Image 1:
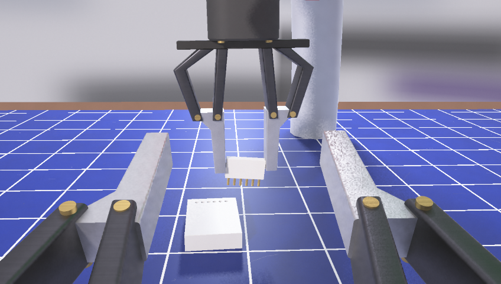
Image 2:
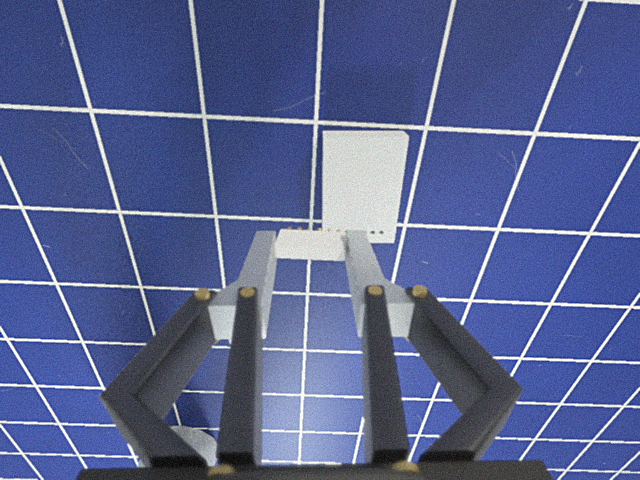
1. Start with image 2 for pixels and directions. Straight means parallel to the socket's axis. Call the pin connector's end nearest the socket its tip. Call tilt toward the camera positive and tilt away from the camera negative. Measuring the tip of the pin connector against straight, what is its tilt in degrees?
-3°

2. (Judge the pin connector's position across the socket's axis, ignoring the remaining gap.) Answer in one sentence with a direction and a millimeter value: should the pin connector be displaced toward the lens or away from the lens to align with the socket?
It should be displaced 16.9 mm away from the lens.

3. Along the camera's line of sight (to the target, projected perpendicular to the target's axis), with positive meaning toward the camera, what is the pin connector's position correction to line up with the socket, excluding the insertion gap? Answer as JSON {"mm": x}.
{"mm": -16.9}

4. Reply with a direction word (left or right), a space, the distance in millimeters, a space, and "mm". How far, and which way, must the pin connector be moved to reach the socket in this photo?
right 24.0 mm

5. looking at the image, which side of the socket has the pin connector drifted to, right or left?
left

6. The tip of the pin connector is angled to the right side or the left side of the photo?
It is angled to the right side.

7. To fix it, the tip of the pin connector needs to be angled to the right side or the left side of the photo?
It needs to be angled to the left side.

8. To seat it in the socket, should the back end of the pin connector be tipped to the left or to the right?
right
